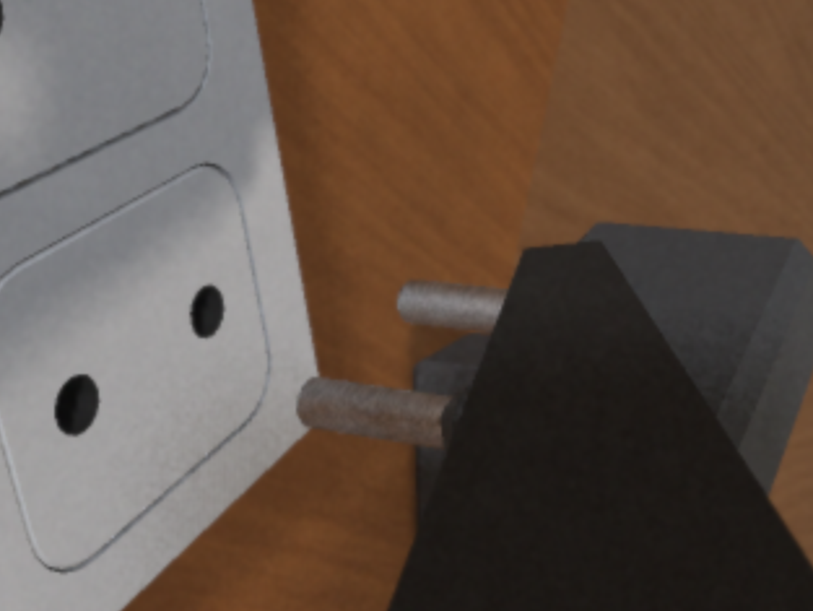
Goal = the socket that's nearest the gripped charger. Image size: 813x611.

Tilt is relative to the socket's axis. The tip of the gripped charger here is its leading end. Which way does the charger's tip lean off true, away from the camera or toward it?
Toward
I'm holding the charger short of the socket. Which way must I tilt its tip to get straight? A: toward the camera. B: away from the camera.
B
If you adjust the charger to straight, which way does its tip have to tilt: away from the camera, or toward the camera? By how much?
Away from the camera, 2 degrees
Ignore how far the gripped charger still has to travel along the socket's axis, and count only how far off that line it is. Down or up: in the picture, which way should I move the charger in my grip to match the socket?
down
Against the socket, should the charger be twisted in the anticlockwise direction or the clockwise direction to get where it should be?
clockwise
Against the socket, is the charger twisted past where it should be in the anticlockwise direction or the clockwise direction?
anticlockwise
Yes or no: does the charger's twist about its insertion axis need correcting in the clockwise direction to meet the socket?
Yes
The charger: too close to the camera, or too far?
Too far
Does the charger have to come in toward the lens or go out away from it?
in
